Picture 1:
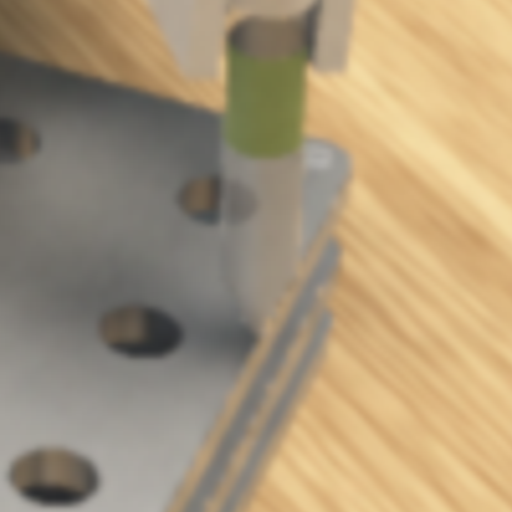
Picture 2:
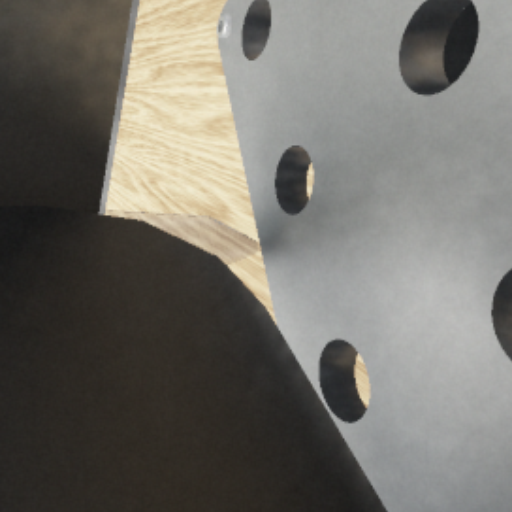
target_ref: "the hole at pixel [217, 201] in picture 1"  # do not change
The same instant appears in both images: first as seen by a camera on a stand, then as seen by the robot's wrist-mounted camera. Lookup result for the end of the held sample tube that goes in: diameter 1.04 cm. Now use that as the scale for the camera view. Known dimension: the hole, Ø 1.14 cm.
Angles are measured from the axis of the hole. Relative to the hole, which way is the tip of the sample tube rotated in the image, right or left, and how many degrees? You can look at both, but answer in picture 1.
Right, 5 degrees

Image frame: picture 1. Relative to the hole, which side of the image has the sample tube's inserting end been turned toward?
Right

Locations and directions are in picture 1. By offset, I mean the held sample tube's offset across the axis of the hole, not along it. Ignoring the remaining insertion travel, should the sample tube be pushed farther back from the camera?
Yes.

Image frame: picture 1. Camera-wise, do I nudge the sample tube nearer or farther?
farther
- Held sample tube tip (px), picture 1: (258, 328)
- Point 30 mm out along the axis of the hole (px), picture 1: (240, 15)
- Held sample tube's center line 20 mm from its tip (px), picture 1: (262, 199)
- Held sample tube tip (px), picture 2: (254, 247)
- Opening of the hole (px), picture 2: (342, 380)
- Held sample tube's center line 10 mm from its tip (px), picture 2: (201, 244)
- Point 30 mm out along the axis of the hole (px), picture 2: (131, 379)
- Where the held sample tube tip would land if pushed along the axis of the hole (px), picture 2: (261, 247)
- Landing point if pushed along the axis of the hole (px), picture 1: (257, 335)

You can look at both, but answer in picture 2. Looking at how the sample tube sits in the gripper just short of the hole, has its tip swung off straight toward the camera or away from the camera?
Its tip has swung 4° away from the camera.
